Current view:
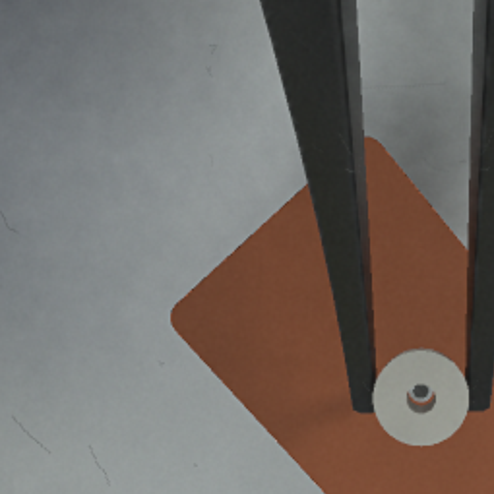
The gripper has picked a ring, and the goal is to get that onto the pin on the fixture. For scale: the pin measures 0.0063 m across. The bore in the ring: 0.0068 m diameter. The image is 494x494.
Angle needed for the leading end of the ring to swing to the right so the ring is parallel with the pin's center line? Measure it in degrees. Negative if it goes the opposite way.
0
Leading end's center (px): (421, 392)
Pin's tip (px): (420, 390)
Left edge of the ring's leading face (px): (377, 392)
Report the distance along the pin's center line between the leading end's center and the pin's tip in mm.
Can't tell exactly when looking along the axis: roughly 0 to 16 mm. A look from the side would settle it.
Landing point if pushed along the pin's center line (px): (421, 390)
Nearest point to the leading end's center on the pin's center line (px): (420, 391)
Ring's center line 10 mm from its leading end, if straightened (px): (421, 397)
